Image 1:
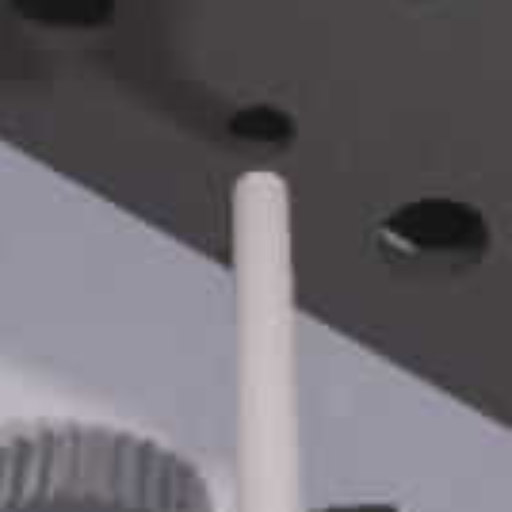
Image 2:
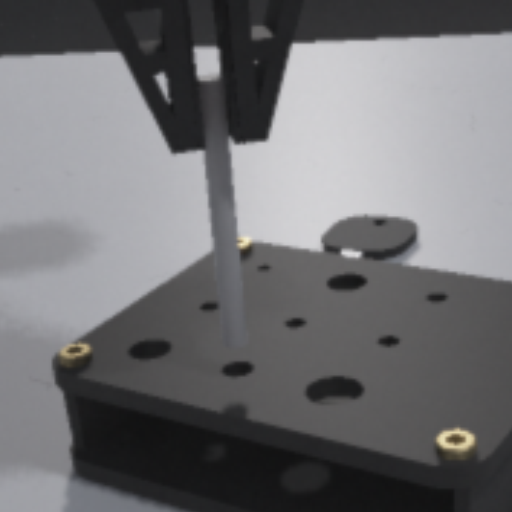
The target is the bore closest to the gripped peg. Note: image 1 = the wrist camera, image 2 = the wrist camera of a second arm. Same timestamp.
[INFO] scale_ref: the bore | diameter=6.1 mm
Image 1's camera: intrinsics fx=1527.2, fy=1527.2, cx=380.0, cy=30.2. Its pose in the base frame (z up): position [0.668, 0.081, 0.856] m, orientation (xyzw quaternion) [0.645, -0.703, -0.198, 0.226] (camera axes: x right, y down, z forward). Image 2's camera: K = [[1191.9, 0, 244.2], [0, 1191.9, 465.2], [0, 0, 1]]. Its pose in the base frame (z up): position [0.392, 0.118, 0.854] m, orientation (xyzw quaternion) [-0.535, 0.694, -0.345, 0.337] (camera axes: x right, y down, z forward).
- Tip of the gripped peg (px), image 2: (235, 342)
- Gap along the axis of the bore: 6.1 mm
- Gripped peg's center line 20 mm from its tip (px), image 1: (265, 363)
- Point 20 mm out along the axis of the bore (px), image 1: (259, 297)
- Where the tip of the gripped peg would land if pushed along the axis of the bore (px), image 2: (238, 372)
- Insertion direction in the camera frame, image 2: [0.10, 0.84, 0.53]
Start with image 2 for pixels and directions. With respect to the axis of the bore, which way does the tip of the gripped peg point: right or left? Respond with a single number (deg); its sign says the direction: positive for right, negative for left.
-1
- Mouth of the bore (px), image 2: (237, 369)
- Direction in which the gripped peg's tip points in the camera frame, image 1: [-0.08, -0.54, 0.84]
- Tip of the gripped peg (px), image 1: (260, 192)
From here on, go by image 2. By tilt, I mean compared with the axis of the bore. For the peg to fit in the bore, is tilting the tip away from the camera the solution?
Yes
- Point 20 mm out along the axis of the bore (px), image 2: (226, 268)
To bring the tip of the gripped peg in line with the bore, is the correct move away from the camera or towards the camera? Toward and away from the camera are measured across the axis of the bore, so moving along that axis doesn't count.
Away
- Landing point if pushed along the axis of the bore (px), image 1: (260, 146)
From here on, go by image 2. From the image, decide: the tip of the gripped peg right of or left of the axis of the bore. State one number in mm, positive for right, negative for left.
0.1
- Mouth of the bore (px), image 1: (260, 133)
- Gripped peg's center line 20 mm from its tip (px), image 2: (225, 236)
